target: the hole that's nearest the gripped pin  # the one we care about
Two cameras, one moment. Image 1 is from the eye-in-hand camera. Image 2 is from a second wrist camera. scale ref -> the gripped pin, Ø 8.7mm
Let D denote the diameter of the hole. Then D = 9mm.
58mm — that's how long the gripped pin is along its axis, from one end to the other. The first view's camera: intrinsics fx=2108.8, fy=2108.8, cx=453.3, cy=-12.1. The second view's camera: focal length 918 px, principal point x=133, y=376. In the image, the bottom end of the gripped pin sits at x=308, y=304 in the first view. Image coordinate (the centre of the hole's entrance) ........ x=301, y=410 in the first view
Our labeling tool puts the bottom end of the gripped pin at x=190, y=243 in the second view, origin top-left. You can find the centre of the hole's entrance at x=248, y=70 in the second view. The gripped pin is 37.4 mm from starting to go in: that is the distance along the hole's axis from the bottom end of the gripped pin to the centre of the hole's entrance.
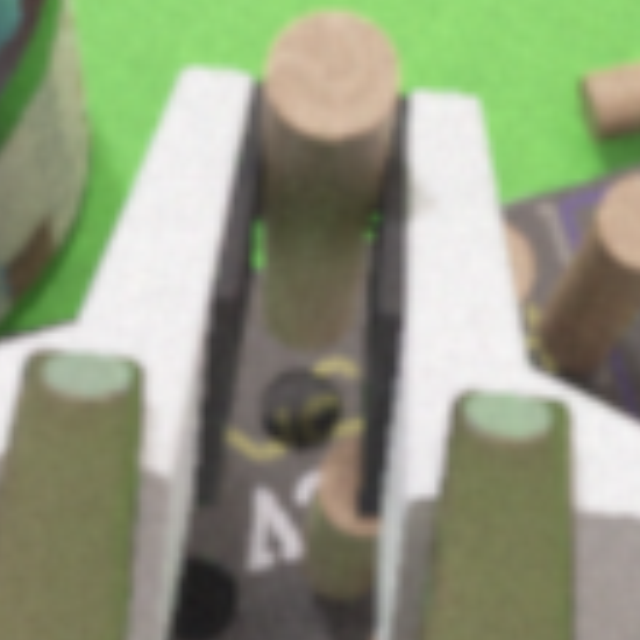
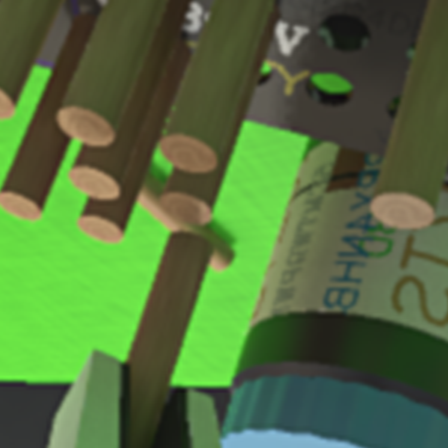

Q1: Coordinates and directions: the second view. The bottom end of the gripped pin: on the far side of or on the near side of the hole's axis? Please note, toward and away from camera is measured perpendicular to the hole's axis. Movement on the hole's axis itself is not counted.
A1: Far side

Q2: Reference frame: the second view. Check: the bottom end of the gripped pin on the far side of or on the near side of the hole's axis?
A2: Far side

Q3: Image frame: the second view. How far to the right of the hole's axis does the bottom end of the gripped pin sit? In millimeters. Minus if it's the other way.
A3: 1

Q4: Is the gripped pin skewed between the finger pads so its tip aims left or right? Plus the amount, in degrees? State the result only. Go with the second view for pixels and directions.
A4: 0°

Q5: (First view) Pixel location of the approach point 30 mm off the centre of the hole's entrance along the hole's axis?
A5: x=313, y=341

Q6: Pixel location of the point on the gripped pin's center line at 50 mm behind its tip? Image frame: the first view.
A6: x=328, y=115

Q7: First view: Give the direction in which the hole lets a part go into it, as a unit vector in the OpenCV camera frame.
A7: [-0.10, 0.39, 0.91]

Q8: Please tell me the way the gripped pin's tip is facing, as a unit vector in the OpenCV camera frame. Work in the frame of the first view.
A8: [-0.09, 0.40, 0.91]

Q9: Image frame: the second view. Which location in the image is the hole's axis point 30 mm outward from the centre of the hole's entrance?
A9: x=201, y=203

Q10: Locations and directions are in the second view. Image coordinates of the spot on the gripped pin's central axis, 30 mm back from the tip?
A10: x=139, y=396

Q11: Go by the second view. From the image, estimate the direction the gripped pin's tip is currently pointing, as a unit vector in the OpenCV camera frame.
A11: [0.31, -0.90, 0.30]

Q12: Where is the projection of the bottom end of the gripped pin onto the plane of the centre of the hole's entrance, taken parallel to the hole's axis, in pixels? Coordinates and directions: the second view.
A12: x=249, y=76

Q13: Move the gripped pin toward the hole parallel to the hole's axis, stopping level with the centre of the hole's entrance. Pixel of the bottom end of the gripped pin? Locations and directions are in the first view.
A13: x=293, y=395
